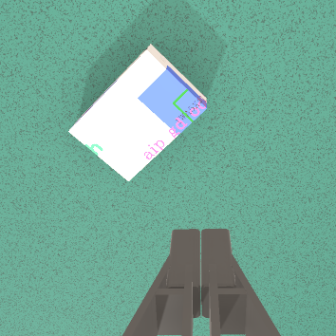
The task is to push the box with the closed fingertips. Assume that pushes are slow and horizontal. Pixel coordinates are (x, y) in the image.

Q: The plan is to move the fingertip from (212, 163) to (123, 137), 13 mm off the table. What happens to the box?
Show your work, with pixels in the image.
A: In the image, it goes mostly left.
The center of mass is at (139, 114).
The push's line passes below the center of mass.
Pushing left, below the center of mass, turns it clockwise.
Answer: It slides, and turns clockwise by about 35° (seen from above).
